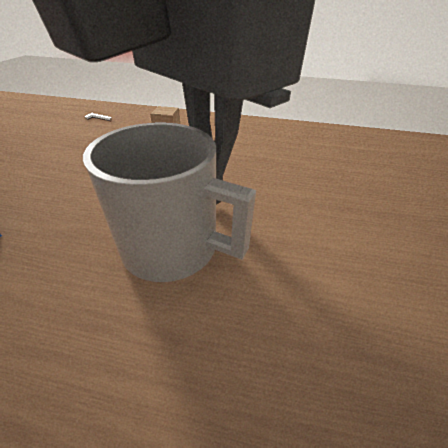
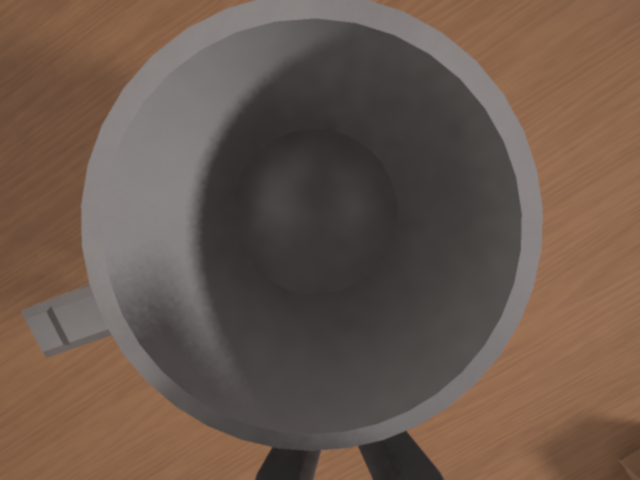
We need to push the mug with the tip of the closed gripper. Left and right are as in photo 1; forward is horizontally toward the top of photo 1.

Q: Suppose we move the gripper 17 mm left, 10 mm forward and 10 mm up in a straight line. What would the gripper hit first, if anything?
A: Nothing
